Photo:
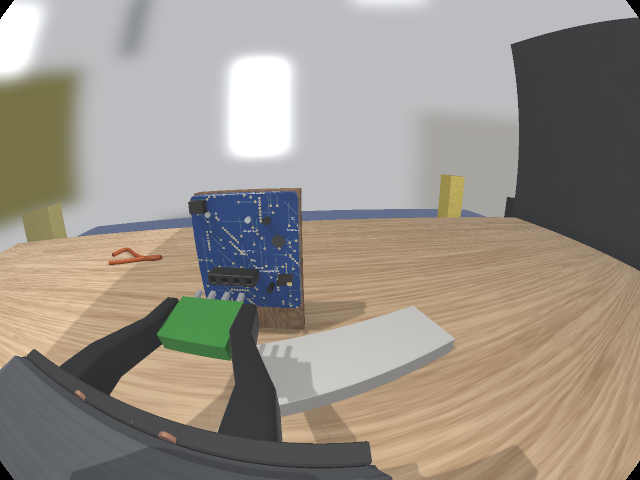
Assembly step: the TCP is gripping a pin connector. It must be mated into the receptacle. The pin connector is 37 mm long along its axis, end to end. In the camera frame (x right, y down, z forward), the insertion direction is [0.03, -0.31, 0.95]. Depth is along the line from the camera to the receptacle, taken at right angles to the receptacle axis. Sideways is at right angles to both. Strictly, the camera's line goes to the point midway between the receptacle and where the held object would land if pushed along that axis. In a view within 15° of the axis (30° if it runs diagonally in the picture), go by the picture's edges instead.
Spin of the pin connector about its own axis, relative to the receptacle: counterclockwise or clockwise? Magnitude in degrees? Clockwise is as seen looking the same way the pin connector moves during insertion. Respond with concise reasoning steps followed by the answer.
Across its leading end, its midline runs from (198, 291) to (244, 294)
Matched to the receptacle, that would run from (198, 291) to (244, 294)
So it's rolled about 0°
So: 0°
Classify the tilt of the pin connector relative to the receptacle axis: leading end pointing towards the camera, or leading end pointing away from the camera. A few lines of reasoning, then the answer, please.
If it were straight, the pin connector would be seen about 40° from end-on
It's seen about 46° from end-on
Its rear end leans 46 - 40 = 6° away from the camera, so its leading end points towards the camera
So: towards
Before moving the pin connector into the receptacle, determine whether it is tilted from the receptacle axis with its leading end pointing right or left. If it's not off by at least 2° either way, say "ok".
left
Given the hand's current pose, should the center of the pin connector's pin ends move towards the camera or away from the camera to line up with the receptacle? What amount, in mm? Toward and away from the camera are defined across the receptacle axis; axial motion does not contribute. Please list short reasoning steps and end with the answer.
Leading end at (220, 293), receptacle at (230, 280)
Gap along the axis ≈ 24.4 mm
Pushed straight in, it lands at (236, 272)
Its miss has a component of 10.2 px towards the camera
Scale that way ≈ 1.34 px/mm
Offset = 10.2 / 1.34 = 7.6 mm
So: 7.6 mm away
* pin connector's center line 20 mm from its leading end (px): (206, 319)
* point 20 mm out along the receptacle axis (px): (217, 297)
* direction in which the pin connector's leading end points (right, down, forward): [0.02, -0.44, 0.90]
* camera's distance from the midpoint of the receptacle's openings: 15.2 cm
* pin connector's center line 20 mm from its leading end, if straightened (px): (204, 315)
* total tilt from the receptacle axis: 8°
